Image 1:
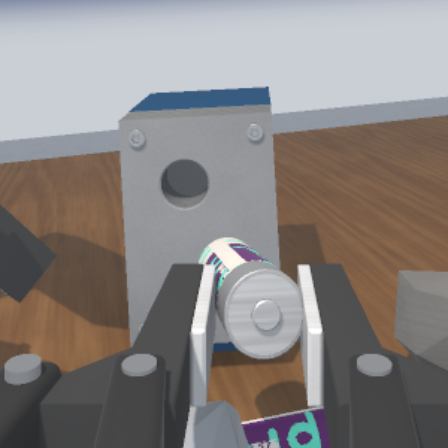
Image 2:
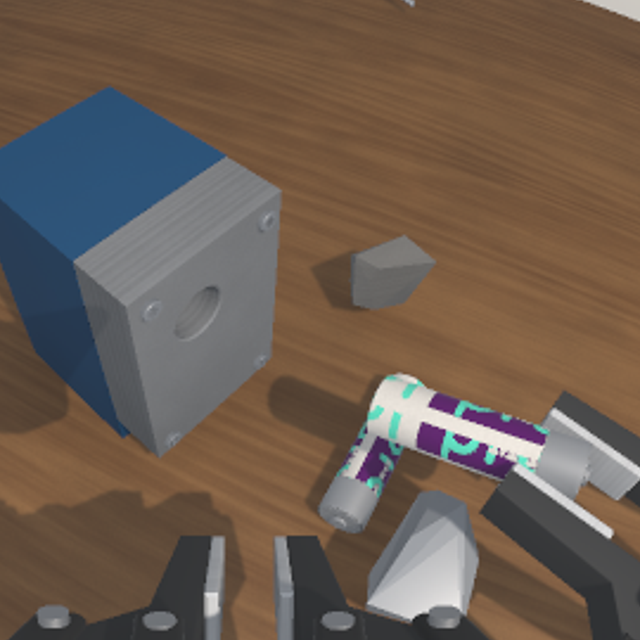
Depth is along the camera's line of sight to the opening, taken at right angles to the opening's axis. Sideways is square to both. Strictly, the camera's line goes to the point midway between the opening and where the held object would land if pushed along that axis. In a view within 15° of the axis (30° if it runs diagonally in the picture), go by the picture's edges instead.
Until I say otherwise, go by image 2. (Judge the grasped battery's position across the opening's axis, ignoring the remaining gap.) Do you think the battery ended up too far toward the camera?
No
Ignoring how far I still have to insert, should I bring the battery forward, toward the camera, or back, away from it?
I should bring it forward.
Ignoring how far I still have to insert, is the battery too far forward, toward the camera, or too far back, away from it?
It's too far back.
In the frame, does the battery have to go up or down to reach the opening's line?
It has to go down in the frame.
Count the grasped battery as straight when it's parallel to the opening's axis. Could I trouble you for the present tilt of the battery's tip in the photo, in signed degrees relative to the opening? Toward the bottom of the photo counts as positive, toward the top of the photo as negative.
+15°
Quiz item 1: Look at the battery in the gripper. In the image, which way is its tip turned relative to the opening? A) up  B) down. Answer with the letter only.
B
